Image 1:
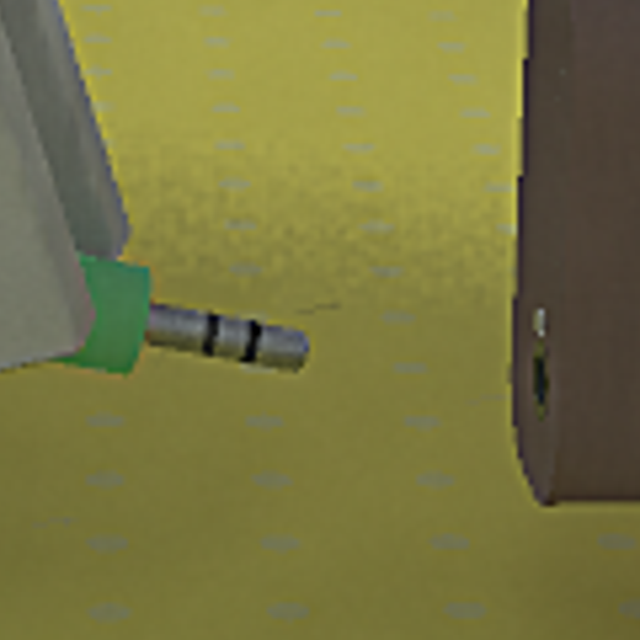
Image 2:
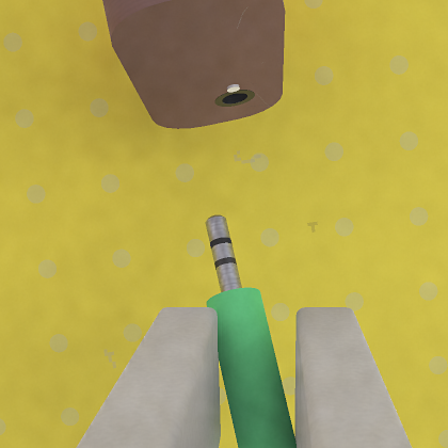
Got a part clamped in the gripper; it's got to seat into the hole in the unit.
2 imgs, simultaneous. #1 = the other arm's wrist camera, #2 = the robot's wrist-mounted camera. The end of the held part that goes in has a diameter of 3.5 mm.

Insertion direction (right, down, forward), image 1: [0.97, -0.02, 0.24]
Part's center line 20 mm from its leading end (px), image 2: (241, 333)
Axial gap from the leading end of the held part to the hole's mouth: 1.84 cm
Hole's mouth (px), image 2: (234, 98)
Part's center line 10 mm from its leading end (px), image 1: (185, 330)
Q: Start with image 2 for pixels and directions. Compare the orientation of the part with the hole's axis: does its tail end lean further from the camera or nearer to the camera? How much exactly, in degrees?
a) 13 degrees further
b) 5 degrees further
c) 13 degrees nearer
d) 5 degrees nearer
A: c
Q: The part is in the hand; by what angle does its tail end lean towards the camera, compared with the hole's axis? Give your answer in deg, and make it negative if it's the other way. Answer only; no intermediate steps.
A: +13
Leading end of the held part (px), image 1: (304, 352)
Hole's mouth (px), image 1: (540, 379)
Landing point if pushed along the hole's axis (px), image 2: (192, 106)
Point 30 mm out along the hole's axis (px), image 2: (271, 278)
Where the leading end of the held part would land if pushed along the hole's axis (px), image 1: (526, 349)
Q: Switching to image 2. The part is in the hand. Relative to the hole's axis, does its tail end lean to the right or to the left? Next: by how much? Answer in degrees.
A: 2 degrees right
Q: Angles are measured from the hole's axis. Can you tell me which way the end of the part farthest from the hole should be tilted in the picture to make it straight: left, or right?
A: Left
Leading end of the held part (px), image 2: (215, 218)
